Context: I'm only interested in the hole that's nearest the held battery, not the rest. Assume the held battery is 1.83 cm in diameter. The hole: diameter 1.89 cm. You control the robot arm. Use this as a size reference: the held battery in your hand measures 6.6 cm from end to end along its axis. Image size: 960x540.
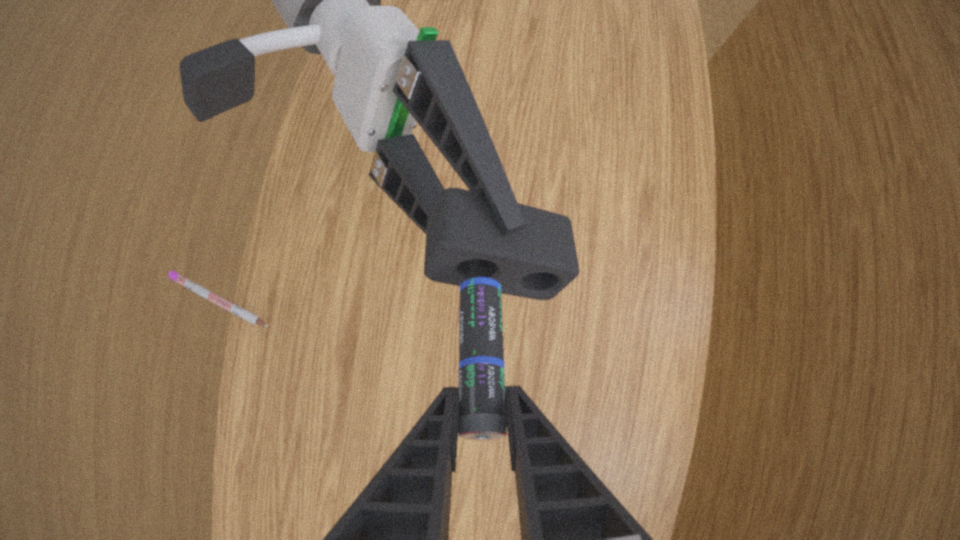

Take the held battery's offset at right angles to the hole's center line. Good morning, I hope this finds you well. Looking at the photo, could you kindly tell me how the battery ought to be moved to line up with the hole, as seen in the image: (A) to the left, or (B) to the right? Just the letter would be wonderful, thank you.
A
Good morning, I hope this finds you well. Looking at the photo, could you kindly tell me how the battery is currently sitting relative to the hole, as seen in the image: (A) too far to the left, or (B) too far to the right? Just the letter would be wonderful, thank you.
B
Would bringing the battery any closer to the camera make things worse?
Yes
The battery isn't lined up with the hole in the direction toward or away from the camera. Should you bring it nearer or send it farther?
Farther
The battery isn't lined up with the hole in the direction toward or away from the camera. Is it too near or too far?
Too near
